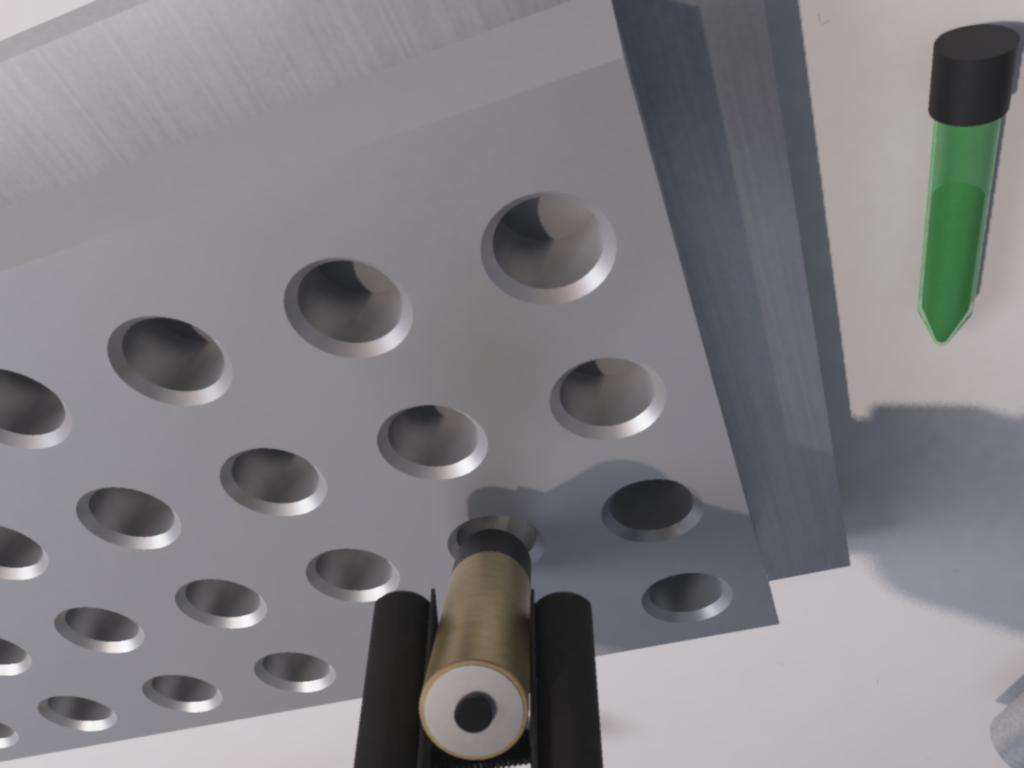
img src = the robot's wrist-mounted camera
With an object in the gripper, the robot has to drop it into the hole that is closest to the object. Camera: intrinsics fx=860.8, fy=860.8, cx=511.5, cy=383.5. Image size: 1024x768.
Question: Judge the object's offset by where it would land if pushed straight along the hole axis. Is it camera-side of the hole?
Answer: No.

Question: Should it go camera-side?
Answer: Yes.

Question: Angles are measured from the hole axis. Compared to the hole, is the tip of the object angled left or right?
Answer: Right.

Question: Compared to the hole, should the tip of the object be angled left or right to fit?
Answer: Left.

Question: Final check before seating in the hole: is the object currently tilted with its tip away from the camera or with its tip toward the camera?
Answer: It is tilted with its tip 33° away from the camera.

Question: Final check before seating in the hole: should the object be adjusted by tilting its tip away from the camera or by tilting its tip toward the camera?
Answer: It should be adjusted by tilting its tip 33° toward the camera.

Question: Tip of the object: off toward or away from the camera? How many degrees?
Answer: Away, 33°
